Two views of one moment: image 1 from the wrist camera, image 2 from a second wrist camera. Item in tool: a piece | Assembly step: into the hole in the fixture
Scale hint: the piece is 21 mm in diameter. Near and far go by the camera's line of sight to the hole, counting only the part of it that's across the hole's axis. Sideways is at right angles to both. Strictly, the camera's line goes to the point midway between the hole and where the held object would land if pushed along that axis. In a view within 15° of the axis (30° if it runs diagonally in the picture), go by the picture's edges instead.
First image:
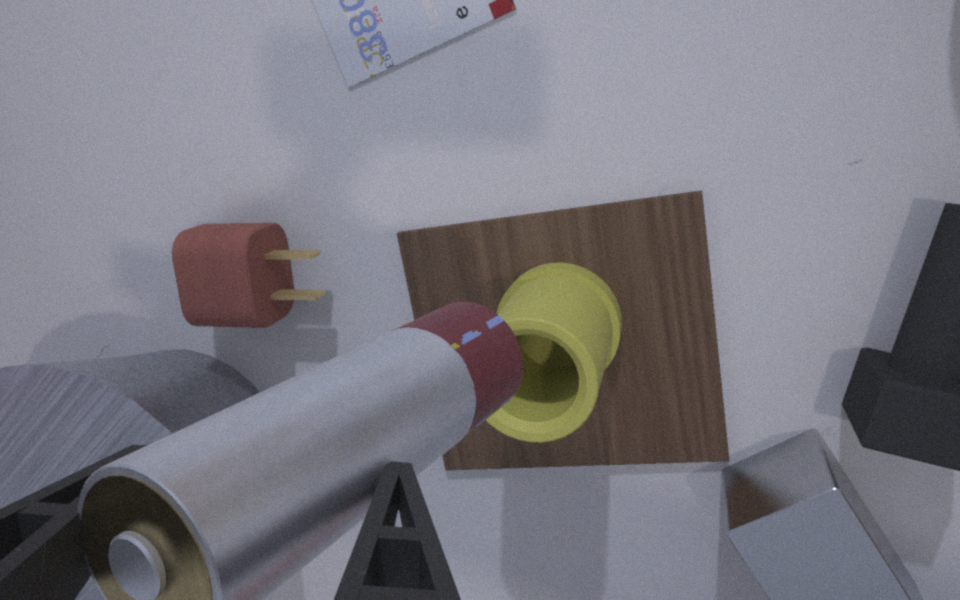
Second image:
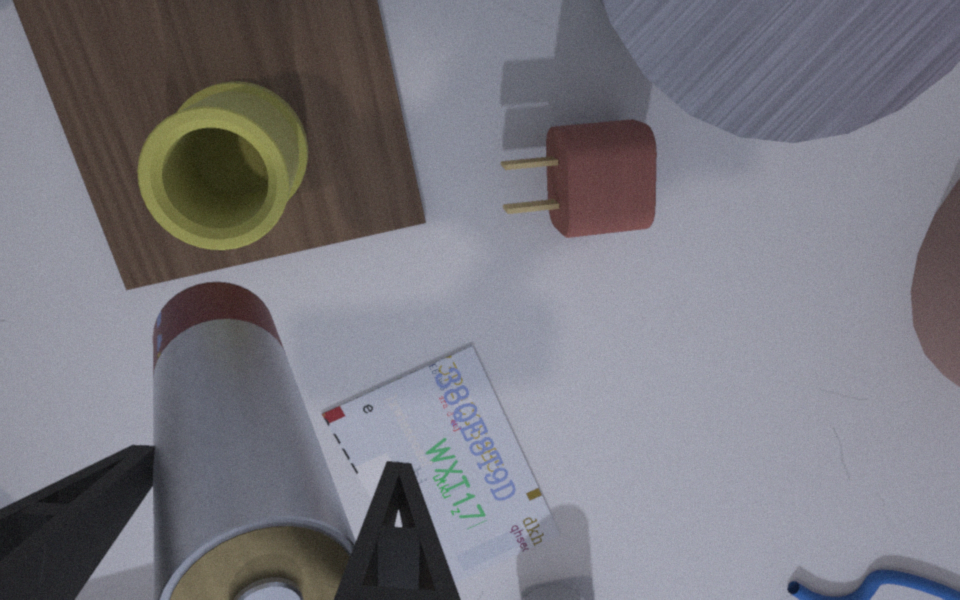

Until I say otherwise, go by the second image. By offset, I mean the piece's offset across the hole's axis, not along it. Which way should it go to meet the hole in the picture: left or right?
Left
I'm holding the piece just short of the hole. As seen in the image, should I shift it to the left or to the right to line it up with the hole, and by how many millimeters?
To the left, 15 mm
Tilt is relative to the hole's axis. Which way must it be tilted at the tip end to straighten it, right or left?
right
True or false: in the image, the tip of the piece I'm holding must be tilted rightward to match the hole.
True
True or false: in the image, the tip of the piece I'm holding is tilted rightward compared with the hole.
False
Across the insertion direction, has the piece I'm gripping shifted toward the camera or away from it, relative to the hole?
It has shifted away from the camera.
